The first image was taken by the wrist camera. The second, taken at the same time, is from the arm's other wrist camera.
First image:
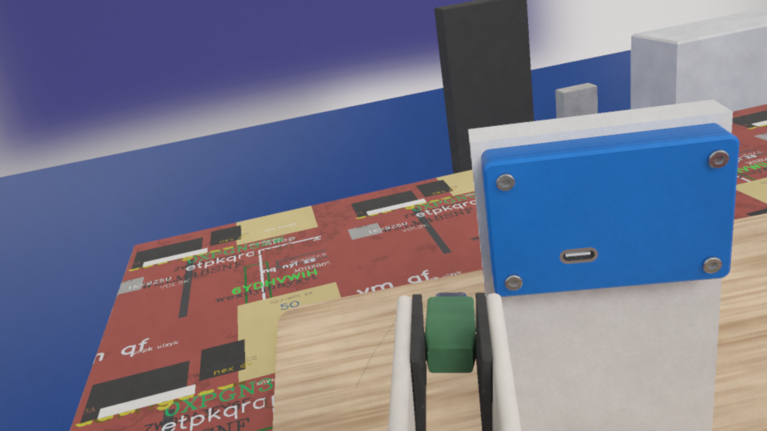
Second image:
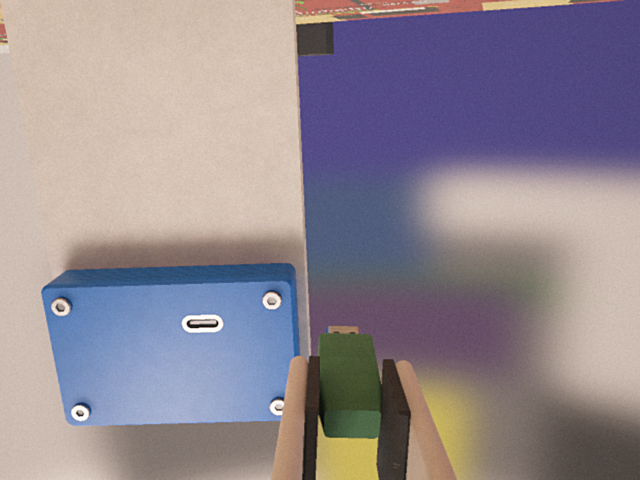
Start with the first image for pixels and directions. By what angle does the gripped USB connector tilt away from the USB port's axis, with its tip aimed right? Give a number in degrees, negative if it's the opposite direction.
0
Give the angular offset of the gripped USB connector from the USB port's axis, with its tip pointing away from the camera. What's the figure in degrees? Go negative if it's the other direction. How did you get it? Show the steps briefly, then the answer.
If it were straight, the gripped USB connector would be seen about 31° from end-on
It's seen about 27° from end-on
Its tail end leans 31 - 27 = 4° closer to the camera, so its tip points farther from the camera
Answer: 4
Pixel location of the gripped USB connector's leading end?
(451, 296)
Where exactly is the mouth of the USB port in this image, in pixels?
(578, 255)
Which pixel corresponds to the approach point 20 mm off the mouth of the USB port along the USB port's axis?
(594, 293)
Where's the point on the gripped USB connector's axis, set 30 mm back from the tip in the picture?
(450, 356)
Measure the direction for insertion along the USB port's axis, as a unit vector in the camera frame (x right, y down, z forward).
[0.08, -0.40, 0.91]
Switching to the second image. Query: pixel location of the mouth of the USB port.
(202, 323)
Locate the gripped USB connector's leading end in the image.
(343, 330)
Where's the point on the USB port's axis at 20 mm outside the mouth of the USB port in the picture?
(182, 363)
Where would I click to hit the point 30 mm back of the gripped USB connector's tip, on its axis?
(351, 417)
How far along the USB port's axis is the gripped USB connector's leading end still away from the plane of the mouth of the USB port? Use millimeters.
11.3 mm
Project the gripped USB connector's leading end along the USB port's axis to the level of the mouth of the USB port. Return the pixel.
(341, 310)
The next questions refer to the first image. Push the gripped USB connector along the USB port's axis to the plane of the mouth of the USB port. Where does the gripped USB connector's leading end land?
(450, 275)
